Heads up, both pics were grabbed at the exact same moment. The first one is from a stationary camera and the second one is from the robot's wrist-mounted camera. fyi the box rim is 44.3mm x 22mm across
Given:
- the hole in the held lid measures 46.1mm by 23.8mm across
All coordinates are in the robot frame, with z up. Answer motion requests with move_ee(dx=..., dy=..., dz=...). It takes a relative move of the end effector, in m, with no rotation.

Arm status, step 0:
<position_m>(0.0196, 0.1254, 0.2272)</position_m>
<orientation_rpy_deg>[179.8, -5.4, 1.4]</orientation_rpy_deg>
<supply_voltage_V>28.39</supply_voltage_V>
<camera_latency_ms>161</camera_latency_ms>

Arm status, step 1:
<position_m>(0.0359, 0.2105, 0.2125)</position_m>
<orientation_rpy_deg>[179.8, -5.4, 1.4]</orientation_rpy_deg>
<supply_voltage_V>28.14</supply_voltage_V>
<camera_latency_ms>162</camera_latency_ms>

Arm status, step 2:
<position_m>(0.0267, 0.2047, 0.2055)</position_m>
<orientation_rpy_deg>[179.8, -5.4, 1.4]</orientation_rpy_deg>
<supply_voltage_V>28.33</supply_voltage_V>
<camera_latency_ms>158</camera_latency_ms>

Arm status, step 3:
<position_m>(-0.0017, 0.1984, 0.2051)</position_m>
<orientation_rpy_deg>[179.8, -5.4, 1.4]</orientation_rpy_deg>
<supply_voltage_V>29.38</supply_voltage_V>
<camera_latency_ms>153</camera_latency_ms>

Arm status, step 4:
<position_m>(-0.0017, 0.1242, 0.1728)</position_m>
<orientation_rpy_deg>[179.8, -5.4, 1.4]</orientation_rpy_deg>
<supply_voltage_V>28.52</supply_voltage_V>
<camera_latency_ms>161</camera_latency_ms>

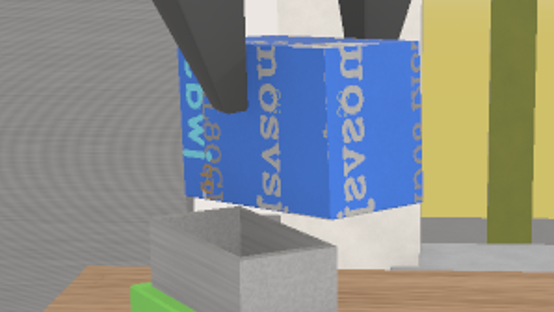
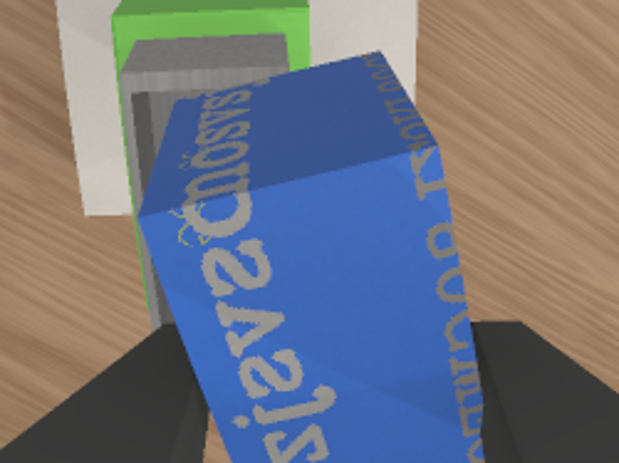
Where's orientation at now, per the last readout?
[179.8, -5.4, 1.4]

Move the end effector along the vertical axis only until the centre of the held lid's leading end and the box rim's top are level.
move_ee(dx=0.0000, dy=0.0000, dz=-0.0055)
